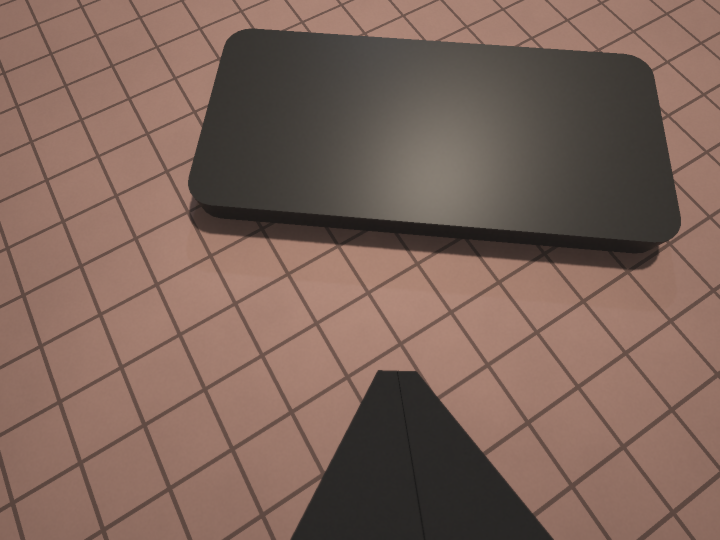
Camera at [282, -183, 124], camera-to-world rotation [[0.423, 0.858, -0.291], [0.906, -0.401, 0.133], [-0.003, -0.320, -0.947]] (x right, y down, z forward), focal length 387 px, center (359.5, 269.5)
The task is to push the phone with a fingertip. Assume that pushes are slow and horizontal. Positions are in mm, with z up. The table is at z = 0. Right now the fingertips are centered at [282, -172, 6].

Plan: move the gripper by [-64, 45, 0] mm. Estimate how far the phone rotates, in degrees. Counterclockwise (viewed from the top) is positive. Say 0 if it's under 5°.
0

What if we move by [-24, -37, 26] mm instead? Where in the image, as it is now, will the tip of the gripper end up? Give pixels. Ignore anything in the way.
[218, 352]
